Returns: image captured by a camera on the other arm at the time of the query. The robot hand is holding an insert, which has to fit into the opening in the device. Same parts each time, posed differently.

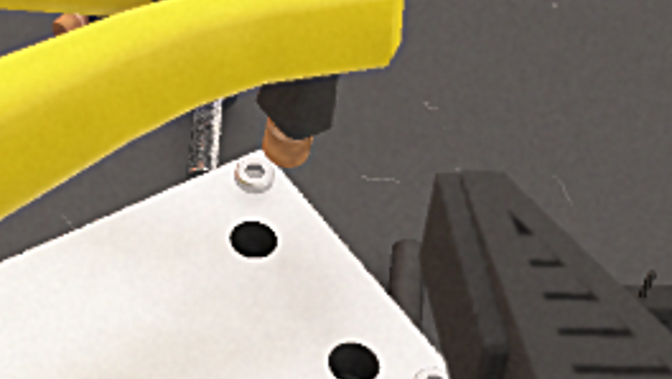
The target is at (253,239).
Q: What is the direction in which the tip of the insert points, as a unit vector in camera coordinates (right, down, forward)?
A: [-0.06, 0.71, 0.70]

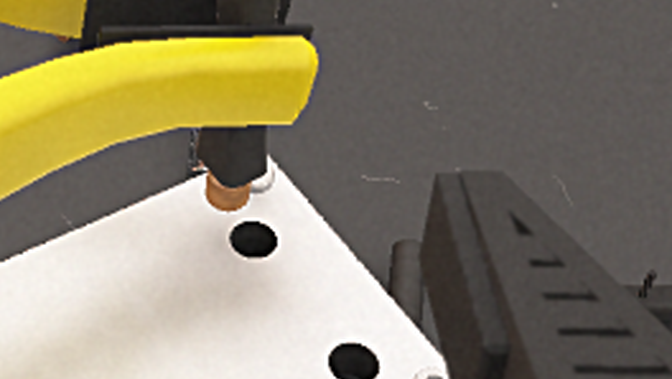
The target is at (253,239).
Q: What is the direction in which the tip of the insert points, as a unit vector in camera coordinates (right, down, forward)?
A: [0.00, 0.70, 0.71]

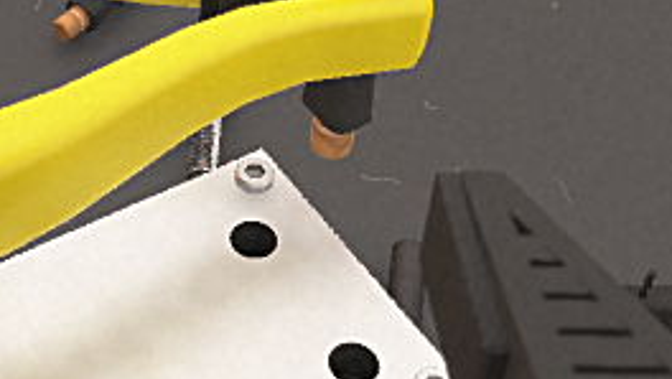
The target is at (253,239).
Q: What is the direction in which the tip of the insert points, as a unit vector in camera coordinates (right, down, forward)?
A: [0.00, 0.70, 0.71]

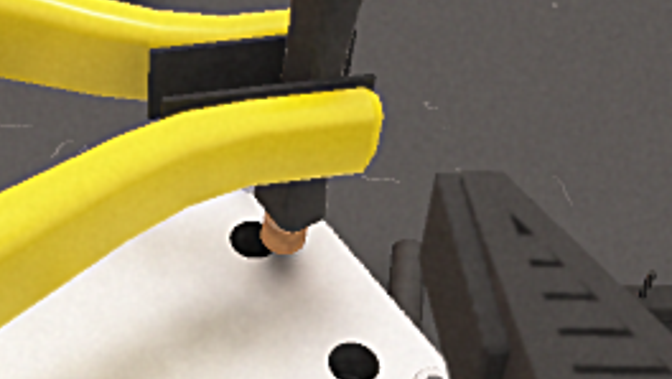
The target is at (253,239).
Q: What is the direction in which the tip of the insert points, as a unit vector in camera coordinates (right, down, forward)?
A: [-0.01, 0.71, 0.70]

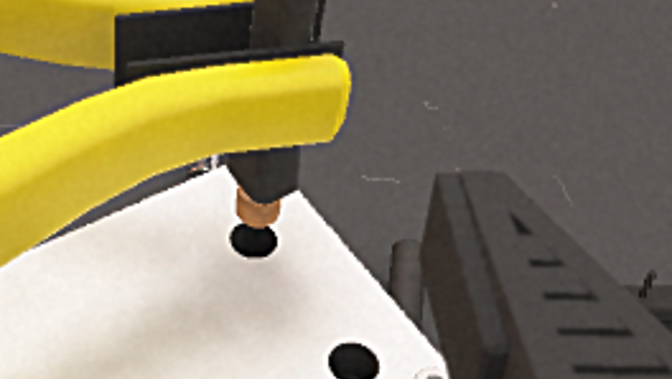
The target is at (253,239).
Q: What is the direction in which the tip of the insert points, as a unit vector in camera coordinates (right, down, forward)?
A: [0.00, 0.70, 0.71]

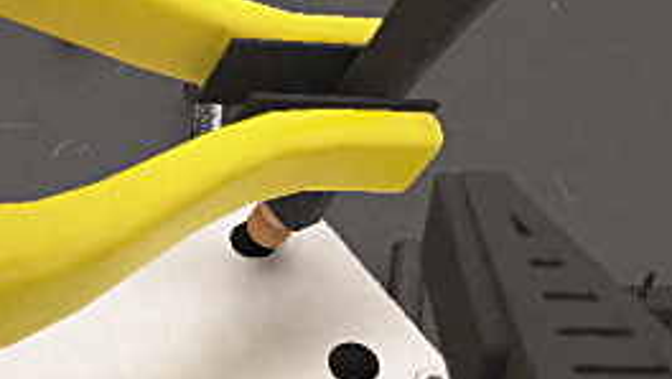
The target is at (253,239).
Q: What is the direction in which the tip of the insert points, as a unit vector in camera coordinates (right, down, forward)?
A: [-0.32, 0.62, 0.72]

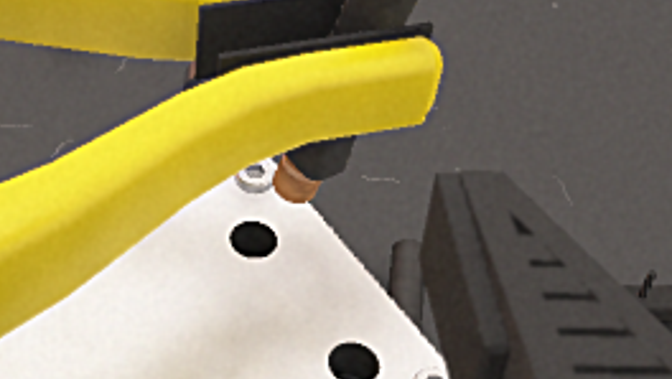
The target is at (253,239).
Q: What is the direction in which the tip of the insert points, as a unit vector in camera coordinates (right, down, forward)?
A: [-0.19, 0.68, 0.71]

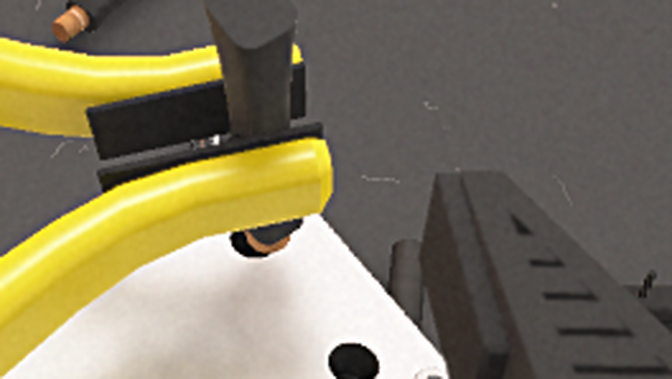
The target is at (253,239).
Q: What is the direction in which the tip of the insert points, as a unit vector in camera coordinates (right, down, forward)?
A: [0.15, 0.51, 0.85]
